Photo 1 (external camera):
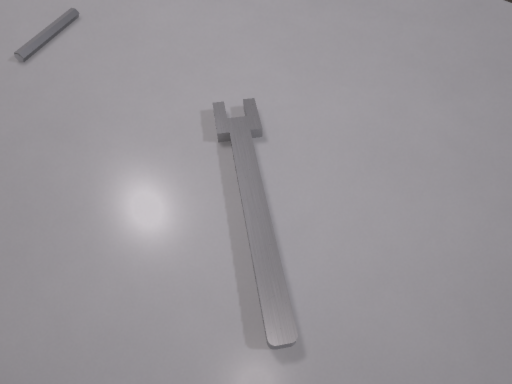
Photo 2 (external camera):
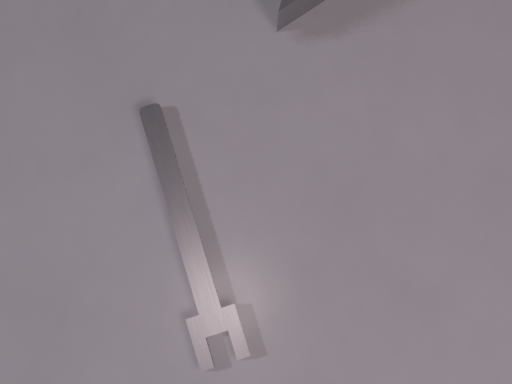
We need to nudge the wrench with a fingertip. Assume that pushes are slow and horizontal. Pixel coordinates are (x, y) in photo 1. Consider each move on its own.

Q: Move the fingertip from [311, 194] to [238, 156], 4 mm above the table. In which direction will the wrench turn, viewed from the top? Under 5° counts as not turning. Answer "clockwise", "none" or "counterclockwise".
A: counterclockwise

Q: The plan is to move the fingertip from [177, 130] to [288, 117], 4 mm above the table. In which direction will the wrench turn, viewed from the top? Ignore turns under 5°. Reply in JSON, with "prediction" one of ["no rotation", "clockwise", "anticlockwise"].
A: {"prediction": "clockwise"}

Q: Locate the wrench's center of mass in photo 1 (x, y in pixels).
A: [250, 186]

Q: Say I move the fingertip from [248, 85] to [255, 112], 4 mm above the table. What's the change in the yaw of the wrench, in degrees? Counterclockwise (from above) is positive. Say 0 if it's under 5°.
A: 0

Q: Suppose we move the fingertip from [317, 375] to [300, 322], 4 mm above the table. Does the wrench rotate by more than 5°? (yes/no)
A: no

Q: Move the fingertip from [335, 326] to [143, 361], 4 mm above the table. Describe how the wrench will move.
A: It slides, and turns clockwise by about 25° (seen from above).
